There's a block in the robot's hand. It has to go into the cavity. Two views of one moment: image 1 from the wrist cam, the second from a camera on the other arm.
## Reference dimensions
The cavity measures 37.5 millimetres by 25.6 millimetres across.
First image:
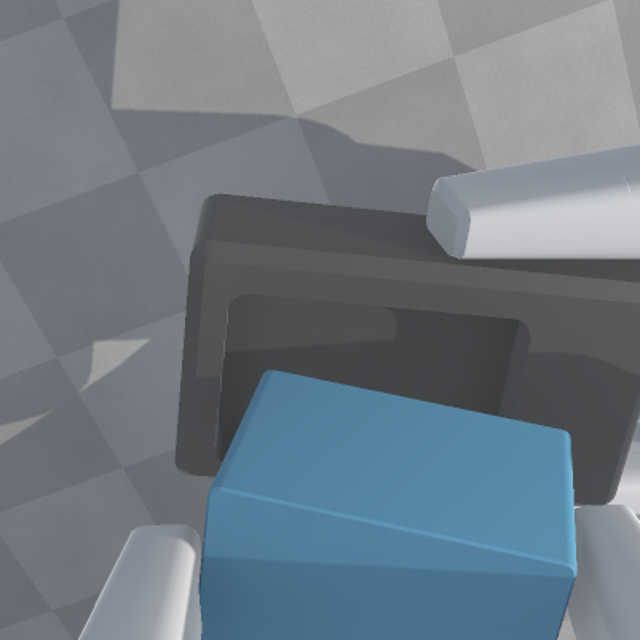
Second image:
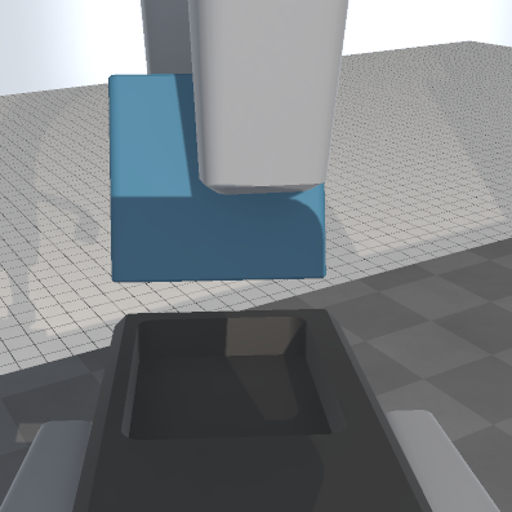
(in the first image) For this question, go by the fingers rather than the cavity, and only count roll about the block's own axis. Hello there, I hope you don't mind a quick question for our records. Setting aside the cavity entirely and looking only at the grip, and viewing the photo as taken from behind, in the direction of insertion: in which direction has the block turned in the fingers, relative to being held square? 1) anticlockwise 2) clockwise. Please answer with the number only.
2

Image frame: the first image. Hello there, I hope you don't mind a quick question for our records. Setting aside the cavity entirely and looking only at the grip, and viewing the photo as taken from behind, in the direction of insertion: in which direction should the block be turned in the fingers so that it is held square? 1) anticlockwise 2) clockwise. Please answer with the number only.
1

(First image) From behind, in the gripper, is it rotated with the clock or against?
with

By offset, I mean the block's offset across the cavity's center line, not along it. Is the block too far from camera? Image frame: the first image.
Yes

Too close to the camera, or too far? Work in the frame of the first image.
Too far.

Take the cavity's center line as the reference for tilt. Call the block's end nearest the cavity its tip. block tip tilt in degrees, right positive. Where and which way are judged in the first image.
12

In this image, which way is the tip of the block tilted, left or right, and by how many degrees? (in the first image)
Right, 12 degrees

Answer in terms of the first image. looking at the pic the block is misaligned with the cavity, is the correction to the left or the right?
to the left

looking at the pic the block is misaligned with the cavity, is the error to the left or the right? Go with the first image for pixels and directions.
to the right

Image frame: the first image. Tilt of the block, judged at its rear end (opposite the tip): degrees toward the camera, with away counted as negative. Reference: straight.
3°
